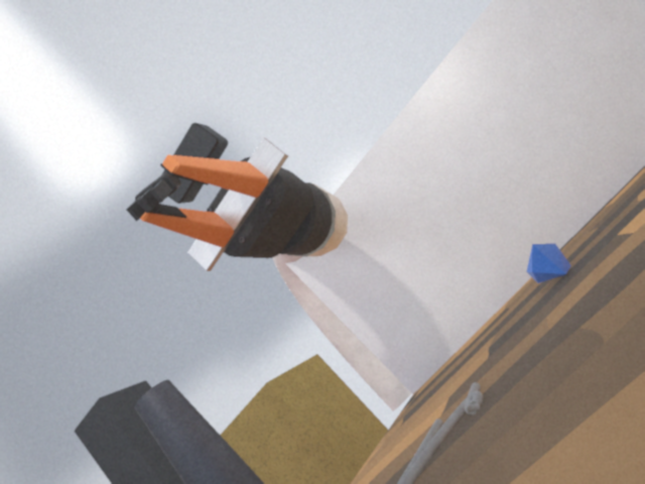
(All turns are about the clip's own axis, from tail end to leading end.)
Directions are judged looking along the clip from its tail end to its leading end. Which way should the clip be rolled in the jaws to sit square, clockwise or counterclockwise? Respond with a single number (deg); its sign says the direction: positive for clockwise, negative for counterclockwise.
+19
